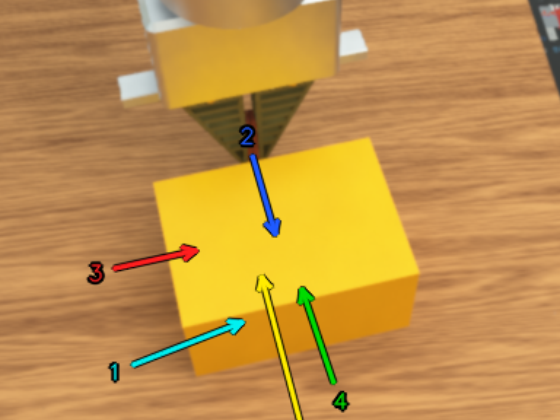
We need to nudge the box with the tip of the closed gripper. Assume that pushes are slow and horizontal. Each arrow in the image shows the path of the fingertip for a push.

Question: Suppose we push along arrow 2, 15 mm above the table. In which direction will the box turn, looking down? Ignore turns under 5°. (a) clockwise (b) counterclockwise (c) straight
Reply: c
